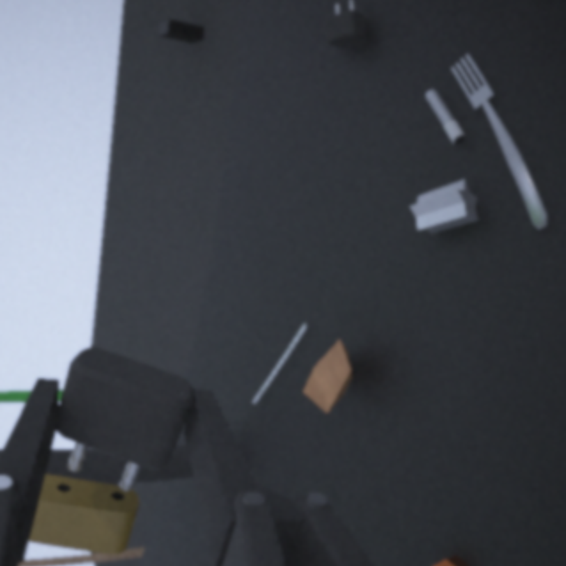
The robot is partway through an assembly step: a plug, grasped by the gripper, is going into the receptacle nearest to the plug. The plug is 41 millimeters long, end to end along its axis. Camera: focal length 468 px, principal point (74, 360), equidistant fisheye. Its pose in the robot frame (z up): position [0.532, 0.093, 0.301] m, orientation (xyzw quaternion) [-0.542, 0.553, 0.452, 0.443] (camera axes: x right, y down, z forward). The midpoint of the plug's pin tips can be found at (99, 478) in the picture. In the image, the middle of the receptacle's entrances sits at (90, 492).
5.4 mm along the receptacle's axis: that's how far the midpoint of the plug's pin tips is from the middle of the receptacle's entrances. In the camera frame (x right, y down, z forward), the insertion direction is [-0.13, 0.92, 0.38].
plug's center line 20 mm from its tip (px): (116, 430)
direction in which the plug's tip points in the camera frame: [-0.24, 0.89, 0.38]
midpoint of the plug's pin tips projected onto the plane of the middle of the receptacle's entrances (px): (97, 490)
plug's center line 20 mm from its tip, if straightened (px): (109, 429)
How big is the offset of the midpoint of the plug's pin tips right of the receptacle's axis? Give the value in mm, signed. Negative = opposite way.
2.0
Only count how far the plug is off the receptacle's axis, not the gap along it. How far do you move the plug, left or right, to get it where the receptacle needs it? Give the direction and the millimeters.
2.0 mm left
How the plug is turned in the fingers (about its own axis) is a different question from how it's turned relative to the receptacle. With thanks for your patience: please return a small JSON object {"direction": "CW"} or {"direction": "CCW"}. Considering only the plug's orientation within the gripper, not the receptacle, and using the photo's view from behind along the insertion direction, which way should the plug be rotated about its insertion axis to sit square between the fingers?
{"direction": "CCW"}
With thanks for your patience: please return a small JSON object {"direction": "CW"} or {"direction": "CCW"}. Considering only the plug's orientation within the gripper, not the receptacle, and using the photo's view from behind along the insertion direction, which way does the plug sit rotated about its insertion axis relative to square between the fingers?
{"direction": "CW"}
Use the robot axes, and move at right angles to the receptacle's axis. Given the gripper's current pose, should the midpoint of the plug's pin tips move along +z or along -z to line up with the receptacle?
+z
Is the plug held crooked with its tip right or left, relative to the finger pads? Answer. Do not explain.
left
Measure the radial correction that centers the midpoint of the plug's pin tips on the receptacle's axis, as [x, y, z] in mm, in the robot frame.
[-0.2, -1.0, 2.5]
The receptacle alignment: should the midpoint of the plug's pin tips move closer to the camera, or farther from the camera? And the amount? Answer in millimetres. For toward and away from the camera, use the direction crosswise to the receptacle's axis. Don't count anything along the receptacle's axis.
1.8 mm closer
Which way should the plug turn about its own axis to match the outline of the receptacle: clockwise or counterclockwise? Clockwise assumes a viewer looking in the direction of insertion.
counterclockwise
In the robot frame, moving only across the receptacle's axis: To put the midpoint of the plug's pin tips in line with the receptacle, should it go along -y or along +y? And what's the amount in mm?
1.0 mm -y
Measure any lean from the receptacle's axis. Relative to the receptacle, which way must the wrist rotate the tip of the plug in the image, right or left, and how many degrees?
Right, 6 degrees
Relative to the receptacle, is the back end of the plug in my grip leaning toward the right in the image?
Yes
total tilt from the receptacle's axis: 6°
